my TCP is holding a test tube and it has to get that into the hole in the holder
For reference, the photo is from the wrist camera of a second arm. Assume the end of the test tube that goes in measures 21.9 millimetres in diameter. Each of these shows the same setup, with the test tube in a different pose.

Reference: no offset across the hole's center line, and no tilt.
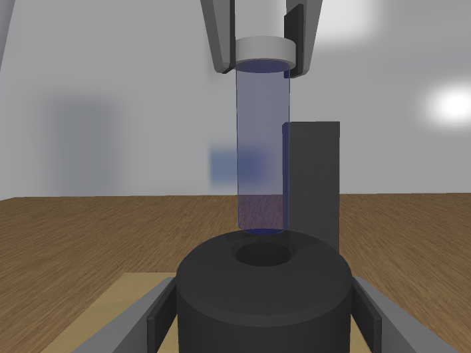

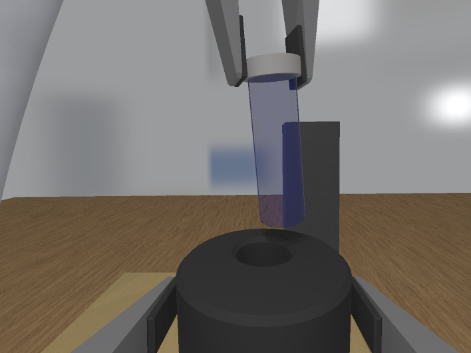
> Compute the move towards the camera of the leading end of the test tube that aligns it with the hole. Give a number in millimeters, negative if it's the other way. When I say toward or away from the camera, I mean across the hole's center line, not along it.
14.6

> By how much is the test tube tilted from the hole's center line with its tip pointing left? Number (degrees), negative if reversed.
-4
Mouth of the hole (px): (263, 249)
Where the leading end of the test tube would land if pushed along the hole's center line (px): (282, 236)
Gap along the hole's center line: 8.4 mm

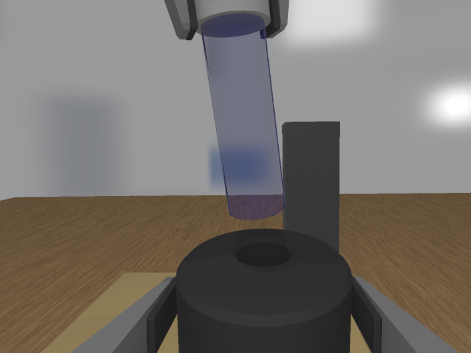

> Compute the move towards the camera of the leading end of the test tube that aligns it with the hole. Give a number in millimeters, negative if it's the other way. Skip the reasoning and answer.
-11.2

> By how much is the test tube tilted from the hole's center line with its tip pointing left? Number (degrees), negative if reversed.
-7
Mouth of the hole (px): (263, 249)
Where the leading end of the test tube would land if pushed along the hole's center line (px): (257, 263)
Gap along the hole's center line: 21.6 mm

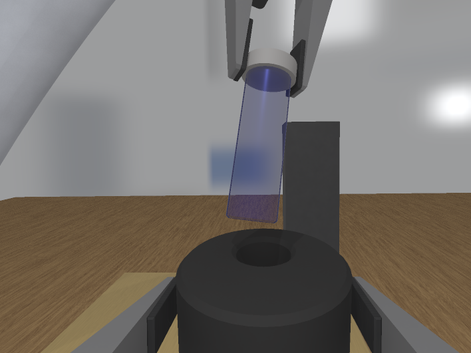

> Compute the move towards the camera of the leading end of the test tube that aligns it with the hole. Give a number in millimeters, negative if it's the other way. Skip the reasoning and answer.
-2.0

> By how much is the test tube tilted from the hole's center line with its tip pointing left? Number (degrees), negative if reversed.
7
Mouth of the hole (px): (263, 249)
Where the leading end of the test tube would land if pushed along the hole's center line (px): (251, 252)
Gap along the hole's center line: 13.8 mm

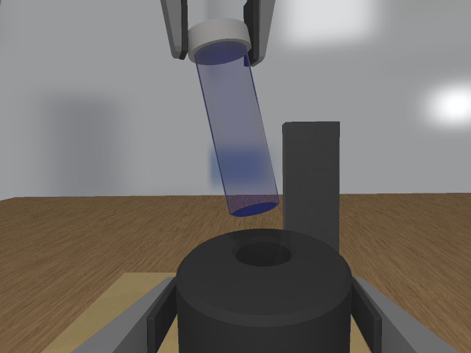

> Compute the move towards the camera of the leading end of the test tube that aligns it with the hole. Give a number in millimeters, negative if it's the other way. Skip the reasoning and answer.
-1.4

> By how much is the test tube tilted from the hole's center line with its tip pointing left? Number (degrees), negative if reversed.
-12
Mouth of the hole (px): (263, 249)
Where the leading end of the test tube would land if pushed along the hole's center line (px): (255, 251)
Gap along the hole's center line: 18.6 mm

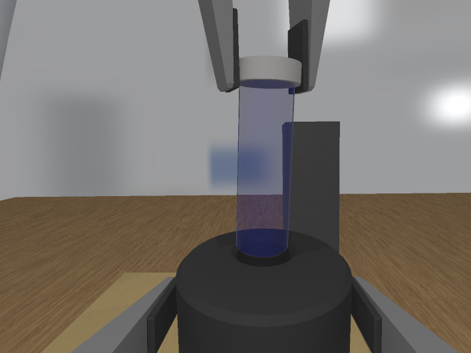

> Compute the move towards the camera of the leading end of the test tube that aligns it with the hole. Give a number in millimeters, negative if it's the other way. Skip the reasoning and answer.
-2.9

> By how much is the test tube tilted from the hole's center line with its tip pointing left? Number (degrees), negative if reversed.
2
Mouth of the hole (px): (263, 249)
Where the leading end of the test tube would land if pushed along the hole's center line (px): (261, 252)
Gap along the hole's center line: 3.1 mm

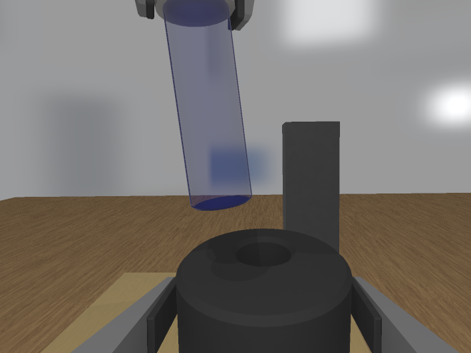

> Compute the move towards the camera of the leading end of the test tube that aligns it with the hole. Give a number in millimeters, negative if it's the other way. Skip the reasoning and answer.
-16.9

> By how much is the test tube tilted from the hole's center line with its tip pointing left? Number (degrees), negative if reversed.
-6
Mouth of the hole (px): (263, 249)
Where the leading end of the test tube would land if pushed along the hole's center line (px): (223, 272)
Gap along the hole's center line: 26.4 mm

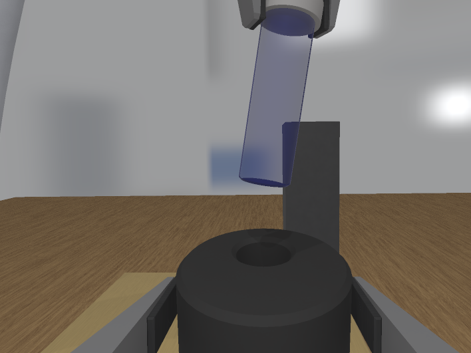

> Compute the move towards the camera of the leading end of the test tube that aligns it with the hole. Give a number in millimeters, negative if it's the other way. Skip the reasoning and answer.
-0.8

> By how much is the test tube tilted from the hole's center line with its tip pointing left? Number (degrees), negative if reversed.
9
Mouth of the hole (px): (263, 249)
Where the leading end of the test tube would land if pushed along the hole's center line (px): (264, 250)
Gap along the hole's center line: 30.0 mm
